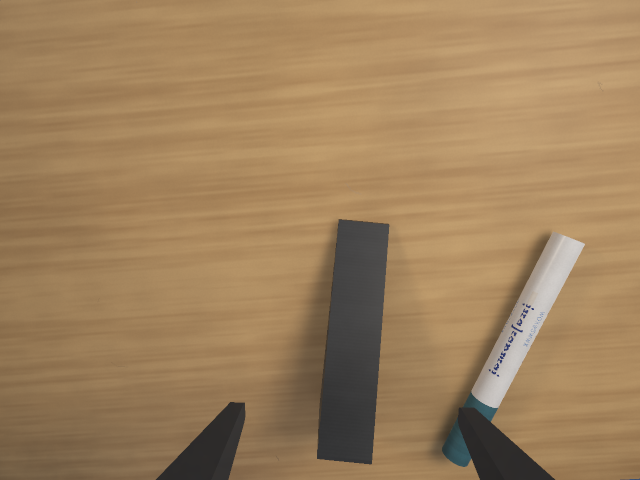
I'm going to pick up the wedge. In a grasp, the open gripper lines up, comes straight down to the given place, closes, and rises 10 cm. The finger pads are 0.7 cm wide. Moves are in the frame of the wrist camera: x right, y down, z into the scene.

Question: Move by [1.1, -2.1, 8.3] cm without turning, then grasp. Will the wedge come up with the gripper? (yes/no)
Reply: yes

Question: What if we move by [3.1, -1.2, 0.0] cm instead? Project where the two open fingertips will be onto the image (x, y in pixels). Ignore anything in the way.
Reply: [335, 374] and [549, 379]

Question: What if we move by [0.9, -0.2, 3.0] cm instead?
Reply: [280, 376] and [457, 380]

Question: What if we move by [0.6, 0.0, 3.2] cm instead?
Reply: [272, 379] and [447, 383]

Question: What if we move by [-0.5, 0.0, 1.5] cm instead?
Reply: [238, 393] and [431, 397]

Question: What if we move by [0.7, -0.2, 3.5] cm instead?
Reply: [276, 371] and [449, 375]

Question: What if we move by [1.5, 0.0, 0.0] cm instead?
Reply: [288, 409] and [502, 414]

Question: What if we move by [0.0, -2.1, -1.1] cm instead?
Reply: [239, 358] and [468, 362]

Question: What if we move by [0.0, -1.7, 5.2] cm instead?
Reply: [264, 328] and [422, 331]
